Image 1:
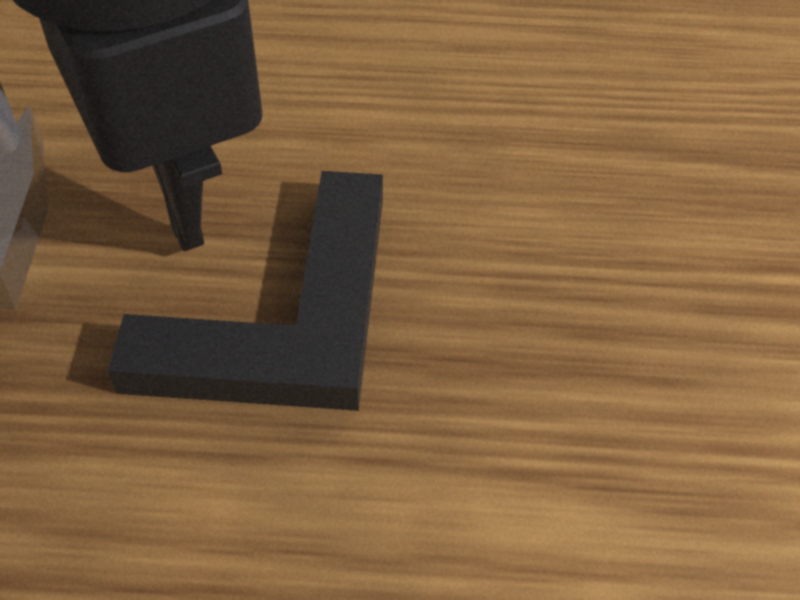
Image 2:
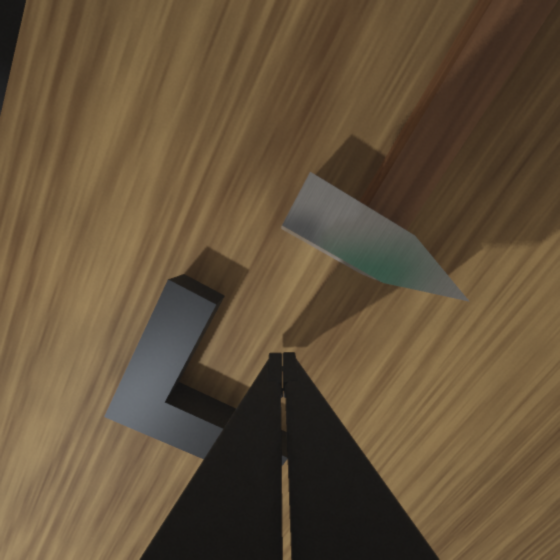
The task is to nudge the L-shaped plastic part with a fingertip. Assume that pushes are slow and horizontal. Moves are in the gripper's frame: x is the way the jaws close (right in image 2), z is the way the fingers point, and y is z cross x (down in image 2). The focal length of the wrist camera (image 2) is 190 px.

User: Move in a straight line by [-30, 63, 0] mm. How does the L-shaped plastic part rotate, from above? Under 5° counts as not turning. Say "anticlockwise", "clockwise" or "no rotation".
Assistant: clockwise

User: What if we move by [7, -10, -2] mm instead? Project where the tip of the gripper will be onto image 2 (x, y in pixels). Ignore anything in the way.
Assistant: [295, 344]
